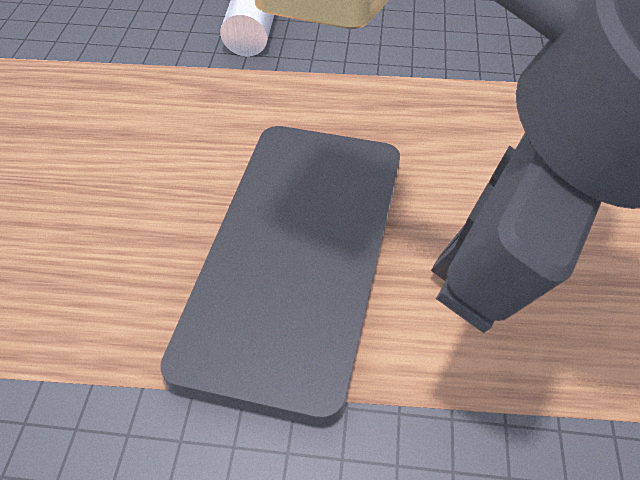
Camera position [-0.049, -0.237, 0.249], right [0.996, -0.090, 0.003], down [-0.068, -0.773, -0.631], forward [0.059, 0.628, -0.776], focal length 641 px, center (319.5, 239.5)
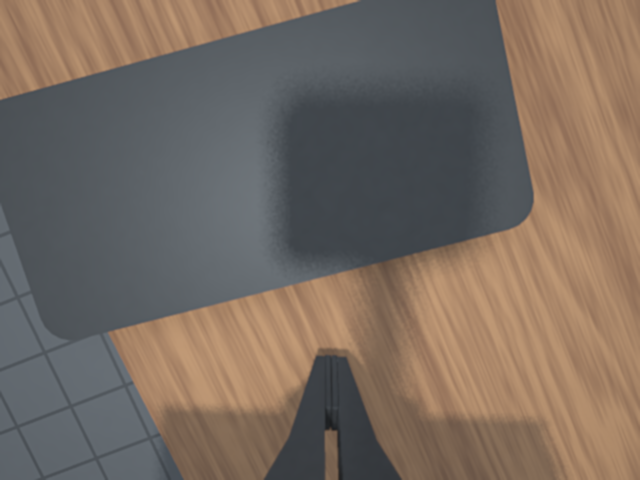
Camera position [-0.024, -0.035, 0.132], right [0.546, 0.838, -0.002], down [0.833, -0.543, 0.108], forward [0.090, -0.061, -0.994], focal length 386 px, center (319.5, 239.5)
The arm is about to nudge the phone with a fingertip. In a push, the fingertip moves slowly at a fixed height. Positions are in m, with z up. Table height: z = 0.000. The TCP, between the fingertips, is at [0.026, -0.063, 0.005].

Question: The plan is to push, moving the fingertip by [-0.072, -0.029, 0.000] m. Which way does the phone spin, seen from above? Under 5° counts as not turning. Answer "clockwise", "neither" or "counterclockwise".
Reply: clockwise

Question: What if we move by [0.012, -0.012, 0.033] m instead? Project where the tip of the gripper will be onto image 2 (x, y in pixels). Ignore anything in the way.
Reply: [319, 479]

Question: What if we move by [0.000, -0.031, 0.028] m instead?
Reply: [238, 468]
